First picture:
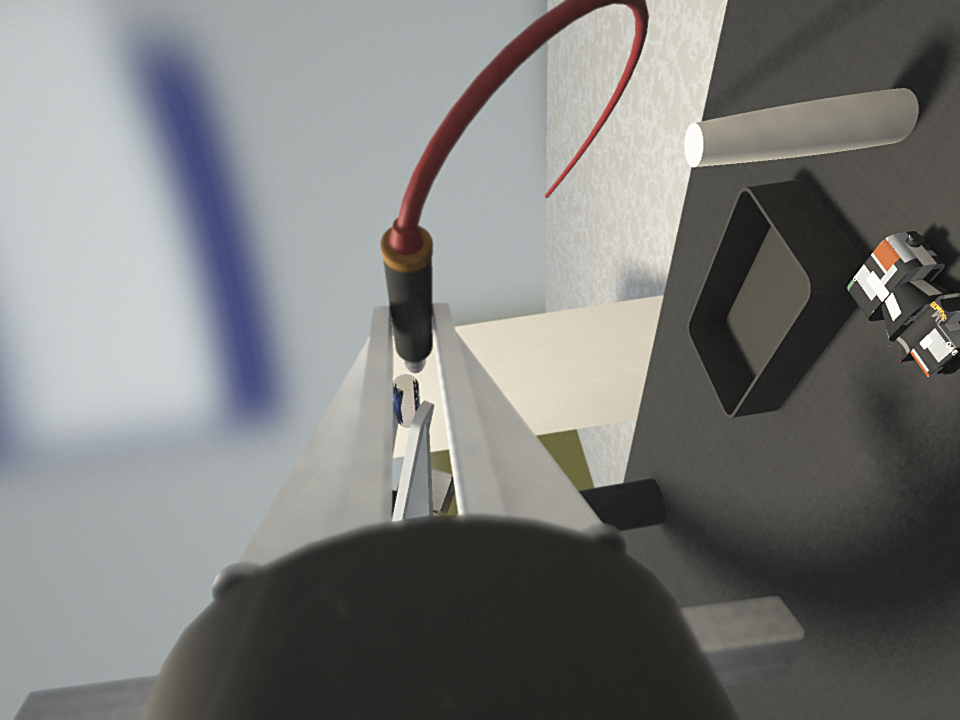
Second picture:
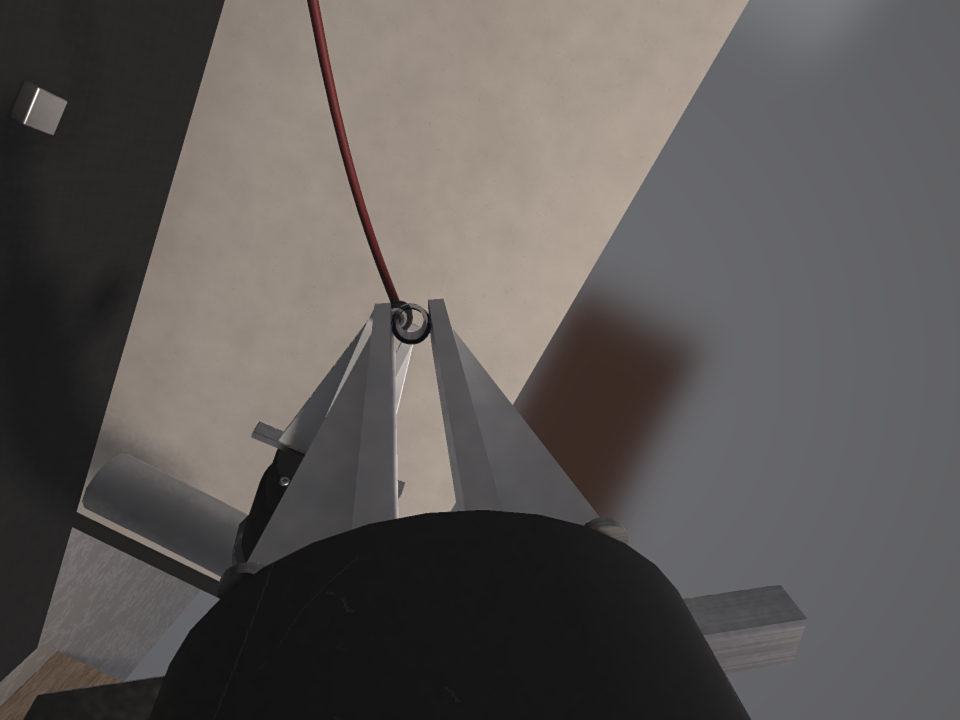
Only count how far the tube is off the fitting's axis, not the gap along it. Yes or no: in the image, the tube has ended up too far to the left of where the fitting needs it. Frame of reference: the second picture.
No
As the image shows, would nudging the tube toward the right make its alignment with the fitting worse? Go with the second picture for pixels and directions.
Yes
